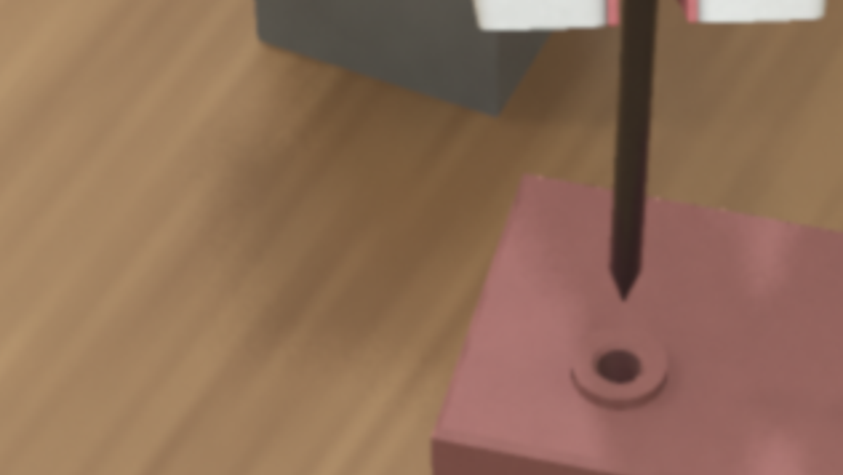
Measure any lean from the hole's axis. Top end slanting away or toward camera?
toward

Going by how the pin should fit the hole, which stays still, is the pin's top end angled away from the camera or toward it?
The top end is angled 3 degrees toward the camera.

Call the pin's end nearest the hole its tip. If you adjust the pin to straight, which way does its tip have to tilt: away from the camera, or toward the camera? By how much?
Toward the camera, 3 degrees

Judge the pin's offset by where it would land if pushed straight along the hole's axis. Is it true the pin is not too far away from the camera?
Yes
